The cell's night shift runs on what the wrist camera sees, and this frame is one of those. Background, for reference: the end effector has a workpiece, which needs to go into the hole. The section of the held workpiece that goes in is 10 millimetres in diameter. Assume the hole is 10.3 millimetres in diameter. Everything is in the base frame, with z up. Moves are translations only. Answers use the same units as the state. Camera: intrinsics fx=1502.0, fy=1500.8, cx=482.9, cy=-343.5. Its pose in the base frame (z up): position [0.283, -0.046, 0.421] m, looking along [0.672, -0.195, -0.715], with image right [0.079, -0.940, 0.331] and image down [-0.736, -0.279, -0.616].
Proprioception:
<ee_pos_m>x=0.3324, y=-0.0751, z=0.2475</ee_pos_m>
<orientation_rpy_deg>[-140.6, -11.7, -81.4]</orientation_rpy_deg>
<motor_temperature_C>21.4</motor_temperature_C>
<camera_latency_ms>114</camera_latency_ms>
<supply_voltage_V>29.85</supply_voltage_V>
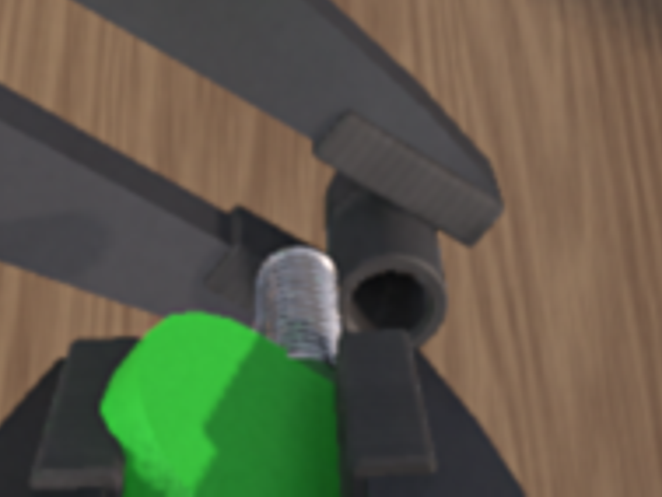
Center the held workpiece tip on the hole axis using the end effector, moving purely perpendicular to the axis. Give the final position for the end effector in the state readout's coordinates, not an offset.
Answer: x=0.3293, y=-0.0891, z=0.2431
